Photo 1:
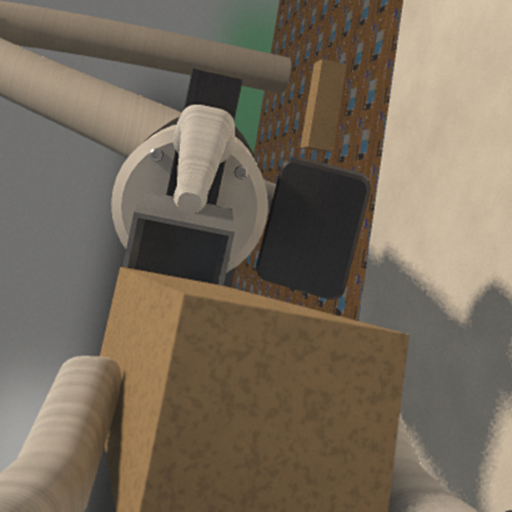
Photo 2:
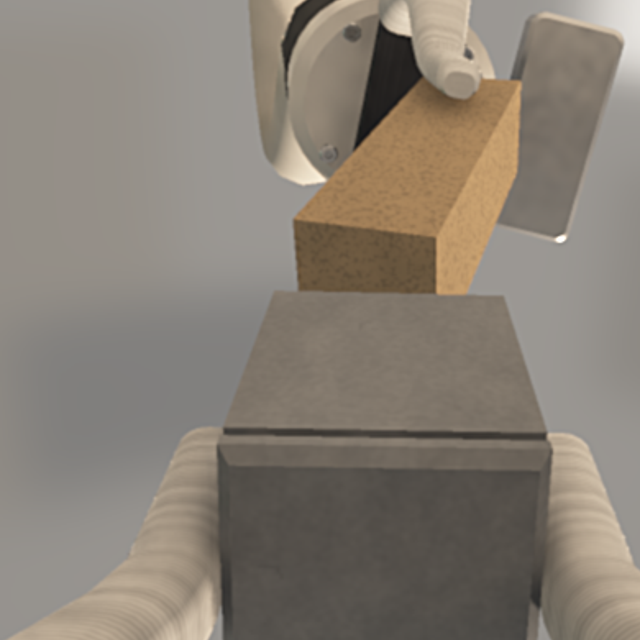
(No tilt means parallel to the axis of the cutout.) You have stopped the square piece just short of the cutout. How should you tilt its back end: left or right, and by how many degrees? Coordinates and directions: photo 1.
Left, 9°
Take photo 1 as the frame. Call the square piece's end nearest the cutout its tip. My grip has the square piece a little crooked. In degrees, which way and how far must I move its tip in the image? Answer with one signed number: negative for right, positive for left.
-9°
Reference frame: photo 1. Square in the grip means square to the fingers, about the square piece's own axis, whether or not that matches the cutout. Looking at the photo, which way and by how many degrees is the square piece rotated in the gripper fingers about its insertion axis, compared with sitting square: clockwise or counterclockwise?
clockwise, 9°
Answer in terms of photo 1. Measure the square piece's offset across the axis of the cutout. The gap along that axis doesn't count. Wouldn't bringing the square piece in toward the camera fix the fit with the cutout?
Yes
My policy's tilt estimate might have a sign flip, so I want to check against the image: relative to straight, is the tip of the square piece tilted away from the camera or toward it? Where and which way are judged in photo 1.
The tip is tilted away from the camera.
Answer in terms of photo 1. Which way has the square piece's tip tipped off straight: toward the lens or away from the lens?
Away from the lens, by 17°.
